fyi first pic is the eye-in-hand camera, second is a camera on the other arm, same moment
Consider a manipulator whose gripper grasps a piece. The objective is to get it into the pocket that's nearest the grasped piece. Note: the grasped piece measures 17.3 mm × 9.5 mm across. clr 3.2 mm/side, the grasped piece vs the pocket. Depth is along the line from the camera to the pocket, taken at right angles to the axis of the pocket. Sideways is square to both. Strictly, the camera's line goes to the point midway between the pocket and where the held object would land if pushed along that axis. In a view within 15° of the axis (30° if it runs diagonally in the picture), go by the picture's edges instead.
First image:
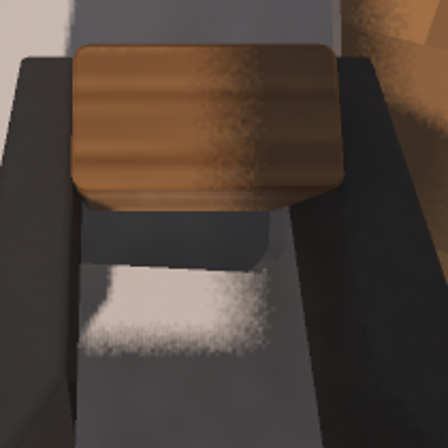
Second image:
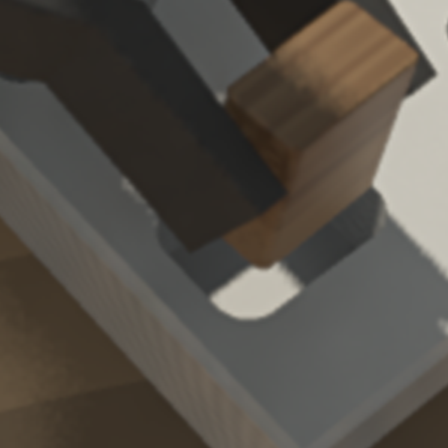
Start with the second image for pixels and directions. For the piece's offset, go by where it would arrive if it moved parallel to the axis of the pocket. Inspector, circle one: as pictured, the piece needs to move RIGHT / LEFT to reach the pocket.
Left
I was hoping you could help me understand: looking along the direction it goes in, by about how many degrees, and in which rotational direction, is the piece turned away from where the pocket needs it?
3° counterclockwise
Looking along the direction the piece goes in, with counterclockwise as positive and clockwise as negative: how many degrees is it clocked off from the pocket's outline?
3°
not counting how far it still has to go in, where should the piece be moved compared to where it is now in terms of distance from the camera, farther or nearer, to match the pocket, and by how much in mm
farther, 1.6 mm
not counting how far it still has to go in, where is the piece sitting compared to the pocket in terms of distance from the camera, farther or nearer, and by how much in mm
nearer, 1.6 mm
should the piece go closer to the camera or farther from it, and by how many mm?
farther from the camera, 1.6 mm
